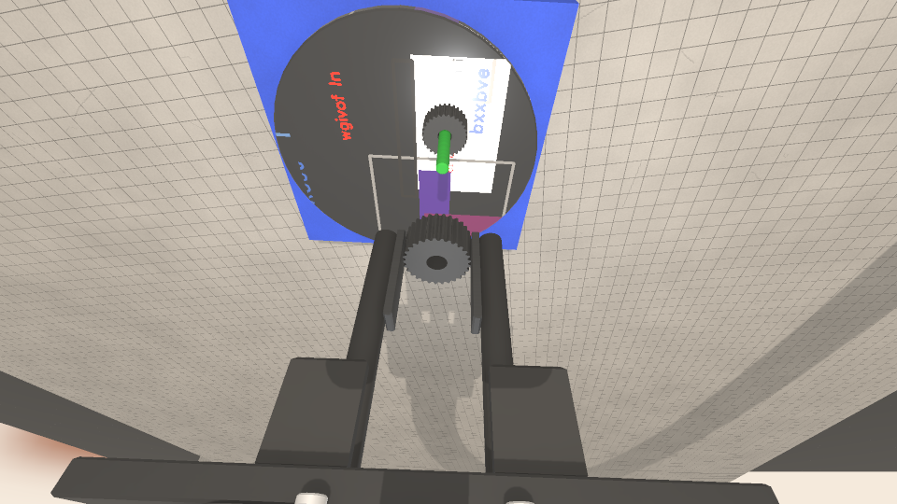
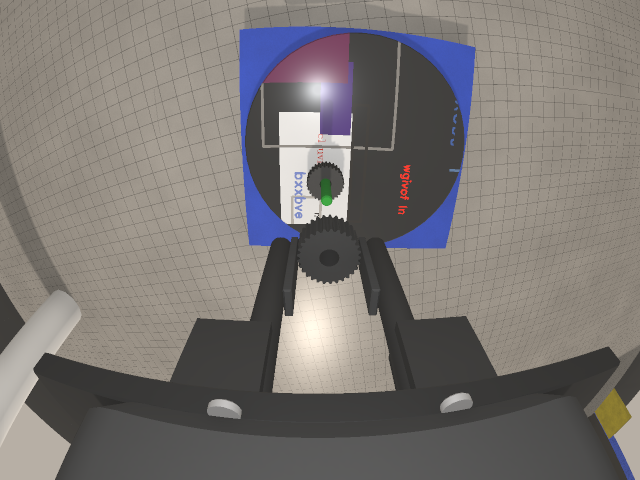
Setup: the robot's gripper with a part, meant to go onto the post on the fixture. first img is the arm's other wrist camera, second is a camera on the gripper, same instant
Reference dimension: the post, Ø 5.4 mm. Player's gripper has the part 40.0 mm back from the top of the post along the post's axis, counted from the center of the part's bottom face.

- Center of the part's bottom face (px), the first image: x=438, y=237
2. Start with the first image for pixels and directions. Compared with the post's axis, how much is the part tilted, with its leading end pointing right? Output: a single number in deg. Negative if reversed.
0
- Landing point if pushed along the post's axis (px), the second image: x=325, y=201
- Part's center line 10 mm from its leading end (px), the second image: x=329, y=256
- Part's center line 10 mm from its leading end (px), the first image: x=437, y=260
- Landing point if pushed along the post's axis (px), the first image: x=443, y=169
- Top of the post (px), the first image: x=442, y=169
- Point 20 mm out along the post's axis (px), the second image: x=328, y=218
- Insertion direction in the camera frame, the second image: [0.00, -0.48, 0.88]
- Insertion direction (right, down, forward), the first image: [0.03, -0.73, 0.69]
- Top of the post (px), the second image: x=326, y=201
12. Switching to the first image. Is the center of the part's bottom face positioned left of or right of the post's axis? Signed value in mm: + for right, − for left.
1
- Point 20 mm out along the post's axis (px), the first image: x=439, y=200
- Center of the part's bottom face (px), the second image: x=328, y=241
